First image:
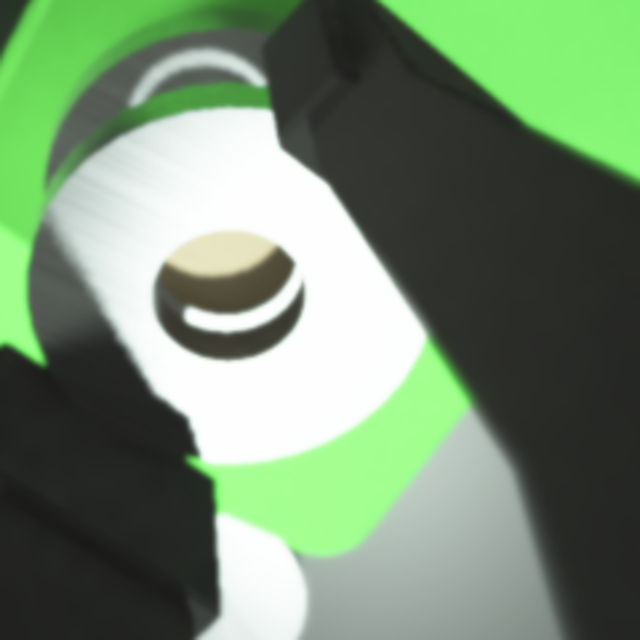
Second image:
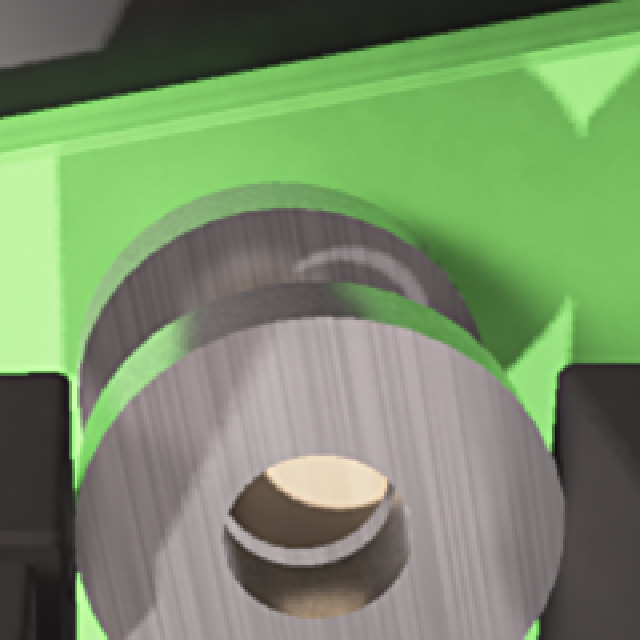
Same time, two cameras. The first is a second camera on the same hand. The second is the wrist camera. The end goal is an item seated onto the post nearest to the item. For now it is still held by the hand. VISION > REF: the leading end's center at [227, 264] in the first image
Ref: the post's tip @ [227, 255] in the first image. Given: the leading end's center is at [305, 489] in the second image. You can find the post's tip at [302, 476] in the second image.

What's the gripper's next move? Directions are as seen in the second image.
It's lined up and straight, so slide it straight on.
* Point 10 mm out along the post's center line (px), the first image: [231, 319]
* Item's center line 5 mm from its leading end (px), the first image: [228, 296]
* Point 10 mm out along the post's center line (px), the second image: [328, 574]
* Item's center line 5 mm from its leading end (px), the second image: [317, 536]
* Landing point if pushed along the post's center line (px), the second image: [301, 476]
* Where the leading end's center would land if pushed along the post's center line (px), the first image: [226, 255]
